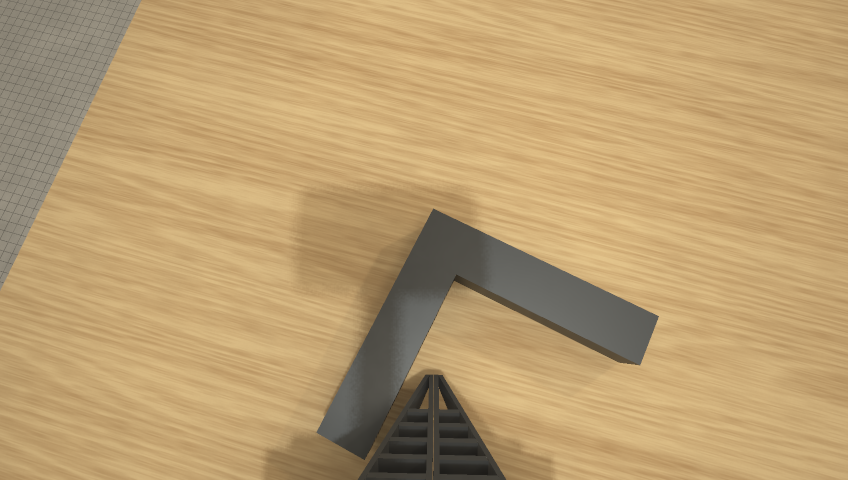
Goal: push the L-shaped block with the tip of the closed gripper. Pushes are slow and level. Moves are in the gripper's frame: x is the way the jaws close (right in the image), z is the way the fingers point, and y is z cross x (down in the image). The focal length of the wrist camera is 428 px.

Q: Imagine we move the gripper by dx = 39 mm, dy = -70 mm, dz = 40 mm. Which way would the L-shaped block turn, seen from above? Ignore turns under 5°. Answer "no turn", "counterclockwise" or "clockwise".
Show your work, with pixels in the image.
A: The push goes from (433, 380) to (521, 196).
In the image, it goes mostly up.
The center of mass is at (468, 313).
The push's line passes through the center of mass.
Pushing up, through the center of mass, slides it with almost no turn.
Answer: no turn

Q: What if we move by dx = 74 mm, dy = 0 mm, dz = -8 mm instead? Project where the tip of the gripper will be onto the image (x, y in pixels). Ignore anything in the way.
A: (620, 395)

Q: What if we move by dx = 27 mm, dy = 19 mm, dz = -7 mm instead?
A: (500, 432)
